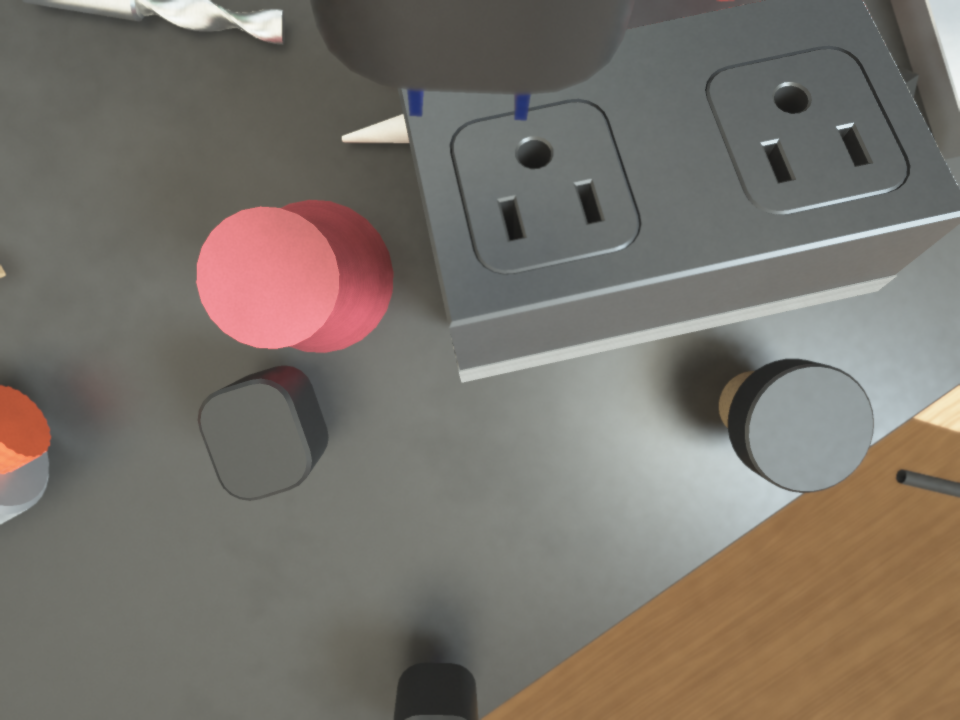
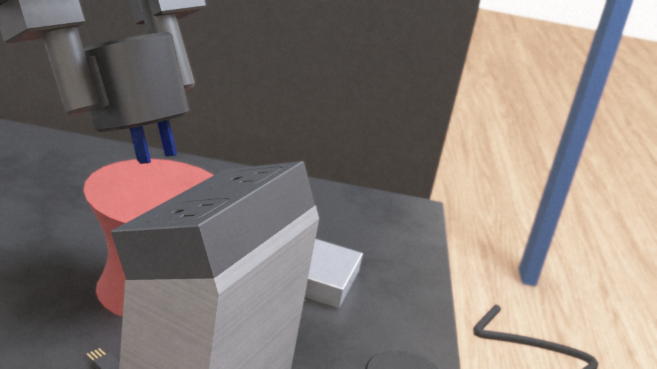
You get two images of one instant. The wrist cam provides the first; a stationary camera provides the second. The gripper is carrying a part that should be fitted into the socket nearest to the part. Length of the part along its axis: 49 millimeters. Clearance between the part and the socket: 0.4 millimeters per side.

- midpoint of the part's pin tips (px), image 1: (469, 66)
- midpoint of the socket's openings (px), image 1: (542, 182)
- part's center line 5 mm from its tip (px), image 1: (470, 34)
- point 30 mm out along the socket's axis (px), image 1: (553, 41)
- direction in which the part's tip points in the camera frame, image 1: [-0.04, 0.33, 0.94]
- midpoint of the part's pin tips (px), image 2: (151, 160)
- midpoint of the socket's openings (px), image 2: (188, 210)
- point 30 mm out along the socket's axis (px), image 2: (168, 142)
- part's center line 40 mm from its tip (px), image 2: (128, 62)
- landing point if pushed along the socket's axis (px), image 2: (168, 219)
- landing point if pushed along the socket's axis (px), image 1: (479, 181)
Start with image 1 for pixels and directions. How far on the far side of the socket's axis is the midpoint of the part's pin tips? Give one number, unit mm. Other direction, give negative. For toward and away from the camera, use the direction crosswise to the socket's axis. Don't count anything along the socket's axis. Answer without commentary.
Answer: 0.5
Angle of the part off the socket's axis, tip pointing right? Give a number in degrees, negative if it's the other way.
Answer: -4.7
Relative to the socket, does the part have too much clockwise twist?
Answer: Yes.
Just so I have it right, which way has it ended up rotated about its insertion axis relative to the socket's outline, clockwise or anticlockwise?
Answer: Clockwise
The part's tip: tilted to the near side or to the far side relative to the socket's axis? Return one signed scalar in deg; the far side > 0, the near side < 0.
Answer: -1.2
